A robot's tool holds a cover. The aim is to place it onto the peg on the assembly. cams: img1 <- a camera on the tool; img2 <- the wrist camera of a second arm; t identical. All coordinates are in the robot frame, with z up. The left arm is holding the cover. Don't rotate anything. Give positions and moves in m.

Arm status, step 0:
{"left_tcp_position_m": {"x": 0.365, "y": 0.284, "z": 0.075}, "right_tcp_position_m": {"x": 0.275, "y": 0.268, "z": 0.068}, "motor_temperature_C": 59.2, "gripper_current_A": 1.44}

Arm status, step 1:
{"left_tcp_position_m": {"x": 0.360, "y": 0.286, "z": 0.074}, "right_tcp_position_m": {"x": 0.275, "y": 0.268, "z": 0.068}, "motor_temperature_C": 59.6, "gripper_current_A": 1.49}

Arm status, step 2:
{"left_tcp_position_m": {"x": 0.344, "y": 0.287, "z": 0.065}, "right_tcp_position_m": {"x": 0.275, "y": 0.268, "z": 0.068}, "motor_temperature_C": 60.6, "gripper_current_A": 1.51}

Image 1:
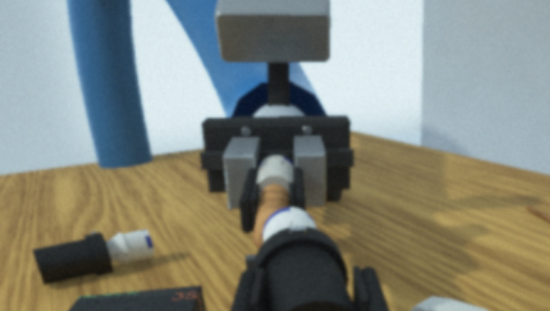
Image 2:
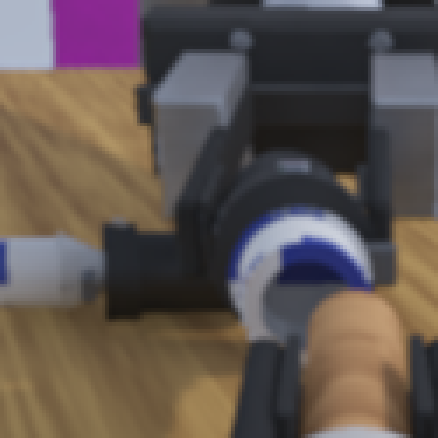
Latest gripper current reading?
1.51 A

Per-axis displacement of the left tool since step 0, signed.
{"x": -0.021, "y": 0.003, "z": -0.010}

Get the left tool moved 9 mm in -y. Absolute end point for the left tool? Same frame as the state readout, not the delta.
{"x": 0.344, "y": 0.278, "z": 0.065}
